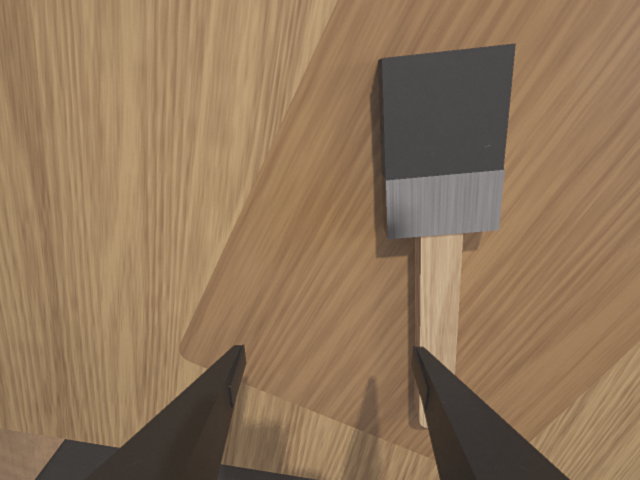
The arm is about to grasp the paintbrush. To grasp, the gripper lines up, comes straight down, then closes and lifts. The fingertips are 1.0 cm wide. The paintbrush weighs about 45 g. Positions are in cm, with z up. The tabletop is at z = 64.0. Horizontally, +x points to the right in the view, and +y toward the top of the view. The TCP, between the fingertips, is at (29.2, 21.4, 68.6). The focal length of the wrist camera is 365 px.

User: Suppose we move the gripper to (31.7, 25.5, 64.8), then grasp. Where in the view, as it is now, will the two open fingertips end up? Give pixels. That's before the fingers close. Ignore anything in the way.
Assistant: (312, 221) and (461, 221)

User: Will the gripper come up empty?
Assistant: Yes
